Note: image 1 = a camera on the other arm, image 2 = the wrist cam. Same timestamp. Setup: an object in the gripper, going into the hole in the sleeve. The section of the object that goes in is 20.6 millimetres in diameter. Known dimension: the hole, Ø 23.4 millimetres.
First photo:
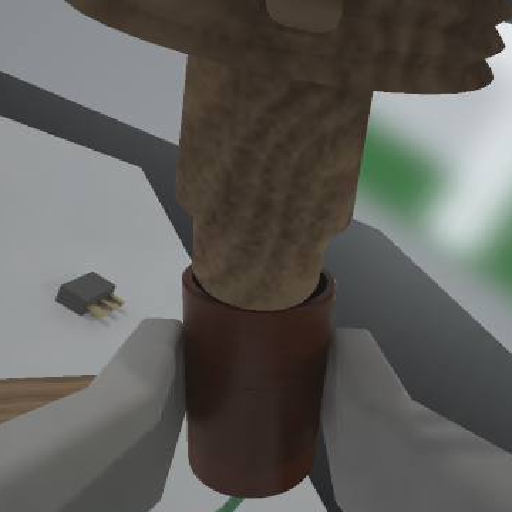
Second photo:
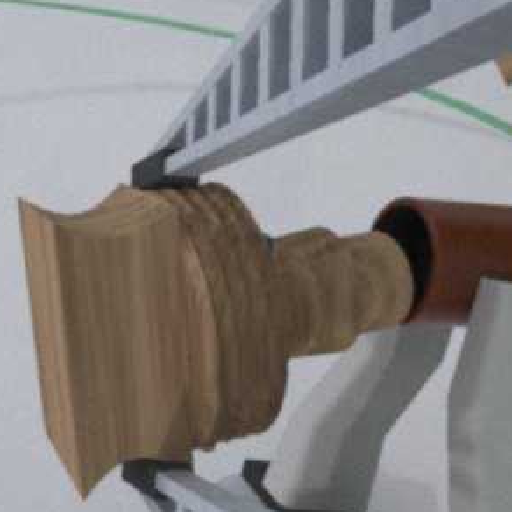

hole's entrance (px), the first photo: [260, 276]
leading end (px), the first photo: [256, 273]
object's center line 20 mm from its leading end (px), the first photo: [271, 154]
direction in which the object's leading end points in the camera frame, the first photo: [-0.18, 0.74, 0.64]
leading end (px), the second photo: [382, 279]
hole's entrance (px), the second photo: [397, 260]
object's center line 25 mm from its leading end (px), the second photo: [276, 299]
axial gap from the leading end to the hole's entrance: 0.22 cm
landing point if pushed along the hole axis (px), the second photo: [391, 279]
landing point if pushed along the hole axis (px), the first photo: [255, 285]
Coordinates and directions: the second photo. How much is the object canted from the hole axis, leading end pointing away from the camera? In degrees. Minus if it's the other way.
2
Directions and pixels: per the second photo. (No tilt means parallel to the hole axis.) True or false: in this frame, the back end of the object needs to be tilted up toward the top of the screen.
True
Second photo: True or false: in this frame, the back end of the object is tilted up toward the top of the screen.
False
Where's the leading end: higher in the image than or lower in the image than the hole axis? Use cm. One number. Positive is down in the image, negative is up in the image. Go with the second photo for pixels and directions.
0.39
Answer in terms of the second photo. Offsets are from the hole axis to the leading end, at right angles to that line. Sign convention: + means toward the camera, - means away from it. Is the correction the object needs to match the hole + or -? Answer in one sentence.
The correction is +.
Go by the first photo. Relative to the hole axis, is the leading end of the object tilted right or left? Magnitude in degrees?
left, 4°
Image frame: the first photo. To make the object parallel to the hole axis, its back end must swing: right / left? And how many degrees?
left, 4°
